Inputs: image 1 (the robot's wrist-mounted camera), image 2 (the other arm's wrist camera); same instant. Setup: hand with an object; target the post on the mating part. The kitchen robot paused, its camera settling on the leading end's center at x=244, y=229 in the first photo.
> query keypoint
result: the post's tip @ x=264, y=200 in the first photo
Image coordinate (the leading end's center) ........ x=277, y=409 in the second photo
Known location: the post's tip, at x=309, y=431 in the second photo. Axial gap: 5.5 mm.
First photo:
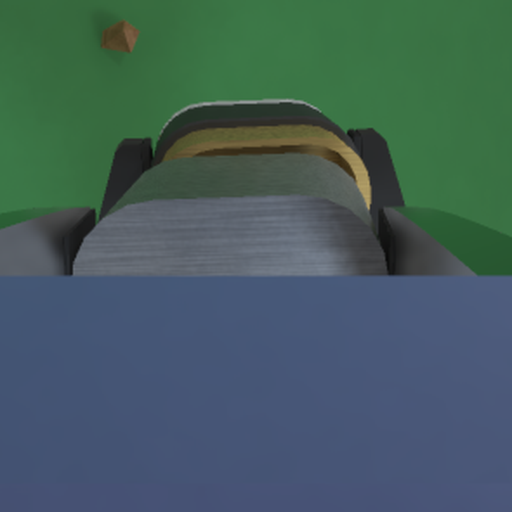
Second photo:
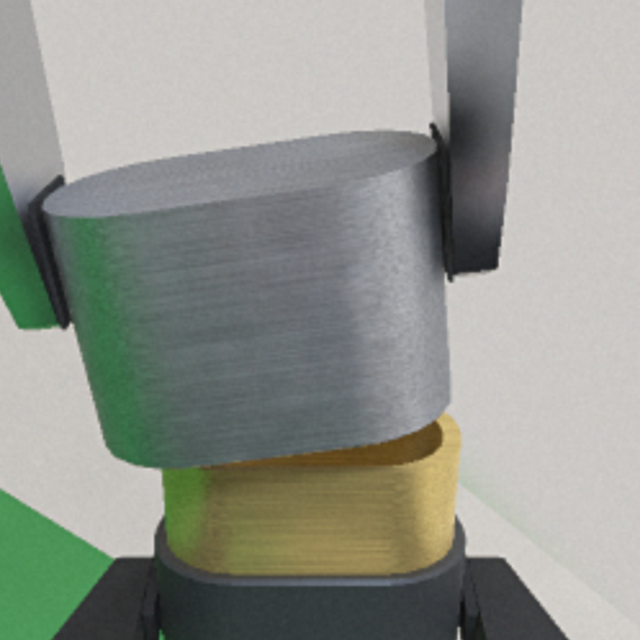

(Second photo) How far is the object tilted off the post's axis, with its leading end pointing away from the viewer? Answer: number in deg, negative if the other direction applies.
0
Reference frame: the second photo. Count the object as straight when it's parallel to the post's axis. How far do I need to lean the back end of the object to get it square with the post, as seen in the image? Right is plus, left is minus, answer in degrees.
8°
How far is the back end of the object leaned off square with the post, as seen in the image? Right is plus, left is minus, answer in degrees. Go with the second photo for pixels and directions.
-8°
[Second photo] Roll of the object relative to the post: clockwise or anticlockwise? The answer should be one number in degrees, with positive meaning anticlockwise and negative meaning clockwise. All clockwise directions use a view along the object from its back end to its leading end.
1
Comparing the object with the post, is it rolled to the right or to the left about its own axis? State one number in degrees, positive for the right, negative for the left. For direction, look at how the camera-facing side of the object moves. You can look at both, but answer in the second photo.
1
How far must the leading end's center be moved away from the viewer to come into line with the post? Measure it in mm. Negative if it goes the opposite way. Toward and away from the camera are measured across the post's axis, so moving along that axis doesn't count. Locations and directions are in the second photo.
4.2
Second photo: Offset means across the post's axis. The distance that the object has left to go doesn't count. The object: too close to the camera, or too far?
Too close
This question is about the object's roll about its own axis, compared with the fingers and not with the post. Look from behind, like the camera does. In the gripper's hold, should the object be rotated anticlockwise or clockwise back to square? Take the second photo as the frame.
It should be rotated clockwise by 2 degrees.
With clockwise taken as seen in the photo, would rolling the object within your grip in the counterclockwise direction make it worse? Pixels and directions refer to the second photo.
Yes
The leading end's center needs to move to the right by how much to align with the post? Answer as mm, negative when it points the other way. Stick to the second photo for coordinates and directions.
4.8
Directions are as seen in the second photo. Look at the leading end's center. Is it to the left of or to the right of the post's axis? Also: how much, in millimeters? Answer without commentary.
4.8 mm left
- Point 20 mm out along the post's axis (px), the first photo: x=274, y=227
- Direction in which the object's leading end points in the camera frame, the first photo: [0.00, -0.13, 0.99]
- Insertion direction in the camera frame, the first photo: [-0.13, -0.12, 0.98]
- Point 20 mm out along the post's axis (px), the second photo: x=309, y=300
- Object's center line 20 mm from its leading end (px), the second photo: x=254, y=272
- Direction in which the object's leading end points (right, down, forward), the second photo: [0.14, 0.84, 0.53]
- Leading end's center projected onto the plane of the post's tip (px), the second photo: x=277, y=444
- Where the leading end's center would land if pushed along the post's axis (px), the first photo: x=242, y=221
